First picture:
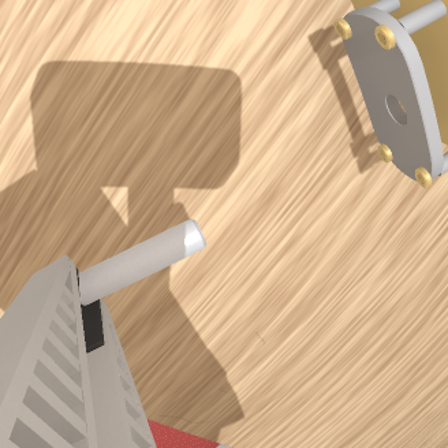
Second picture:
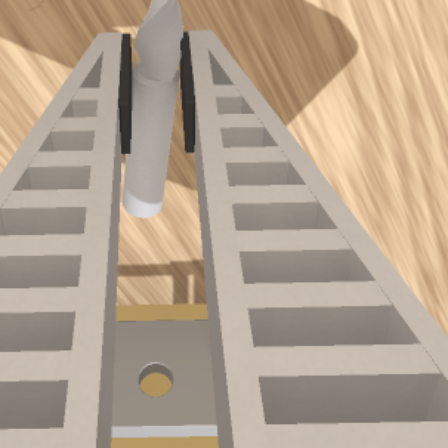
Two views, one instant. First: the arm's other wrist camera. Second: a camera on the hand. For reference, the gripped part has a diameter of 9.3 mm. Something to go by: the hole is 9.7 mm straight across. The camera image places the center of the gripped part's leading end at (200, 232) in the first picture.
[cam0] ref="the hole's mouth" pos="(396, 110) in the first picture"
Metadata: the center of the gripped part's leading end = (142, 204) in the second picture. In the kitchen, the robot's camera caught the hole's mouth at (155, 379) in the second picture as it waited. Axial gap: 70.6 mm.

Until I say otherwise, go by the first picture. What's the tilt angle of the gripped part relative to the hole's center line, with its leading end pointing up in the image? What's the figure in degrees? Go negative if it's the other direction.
-4
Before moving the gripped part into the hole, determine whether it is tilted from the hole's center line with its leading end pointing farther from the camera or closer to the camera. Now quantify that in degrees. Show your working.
If it were straight, the gripped part would be seen about 91° from end-on
It's seen about 85° from end-on
Its rear end leans 91 - 85 = 6° closer to the camera, so its leading end points farther from the camera
Answer: farther, 6 degrees
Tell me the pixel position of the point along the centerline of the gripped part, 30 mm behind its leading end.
(105, 278)
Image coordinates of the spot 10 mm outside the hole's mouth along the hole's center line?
(371, 125)
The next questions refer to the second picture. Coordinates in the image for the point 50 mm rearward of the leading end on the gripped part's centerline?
(160, 26)
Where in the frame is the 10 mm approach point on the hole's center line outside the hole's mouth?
(154, 358)
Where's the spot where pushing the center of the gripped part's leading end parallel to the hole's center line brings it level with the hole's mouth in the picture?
(149, 380)
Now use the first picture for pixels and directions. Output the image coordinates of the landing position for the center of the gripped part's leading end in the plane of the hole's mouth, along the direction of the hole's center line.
(398, 115)
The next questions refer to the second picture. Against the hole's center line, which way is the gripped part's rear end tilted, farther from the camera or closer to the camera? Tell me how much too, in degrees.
closer, 3 degrees
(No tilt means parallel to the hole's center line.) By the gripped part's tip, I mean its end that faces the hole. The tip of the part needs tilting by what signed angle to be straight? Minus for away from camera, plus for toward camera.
+3°
